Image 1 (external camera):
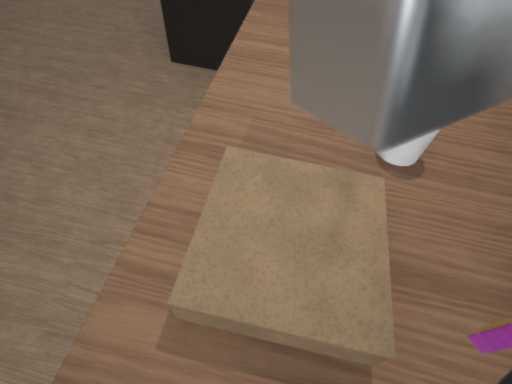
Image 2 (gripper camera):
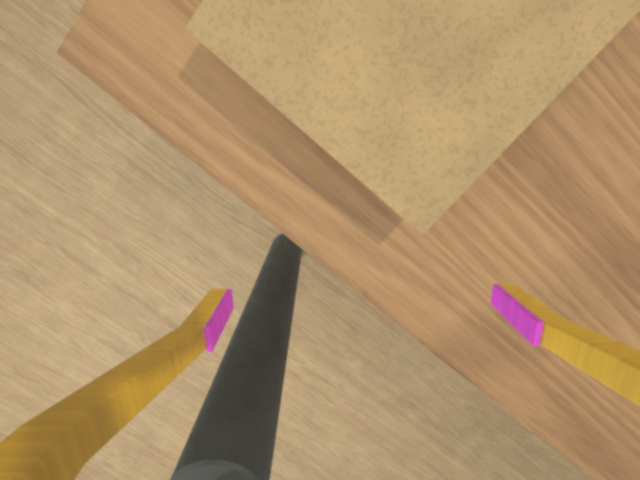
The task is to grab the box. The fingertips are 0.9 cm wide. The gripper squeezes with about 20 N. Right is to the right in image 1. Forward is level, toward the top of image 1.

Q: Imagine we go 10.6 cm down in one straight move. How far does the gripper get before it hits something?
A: All the way
